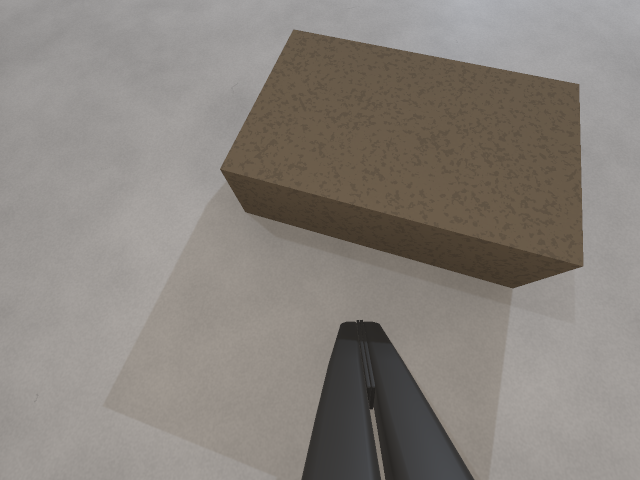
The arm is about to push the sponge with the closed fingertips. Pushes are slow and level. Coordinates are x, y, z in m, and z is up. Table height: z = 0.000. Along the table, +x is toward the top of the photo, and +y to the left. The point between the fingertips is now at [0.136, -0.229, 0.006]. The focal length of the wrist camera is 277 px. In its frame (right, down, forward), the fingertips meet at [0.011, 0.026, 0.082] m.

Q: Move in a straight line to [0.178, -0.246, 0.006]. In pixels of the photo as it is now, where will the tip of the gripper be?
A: [403, 202]

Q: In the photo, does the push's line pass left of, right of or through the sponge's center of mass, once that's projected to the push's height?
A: Right of it

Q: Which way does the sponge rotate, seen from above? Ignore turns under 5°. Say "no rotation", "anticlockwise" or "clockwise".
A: anticlockwise
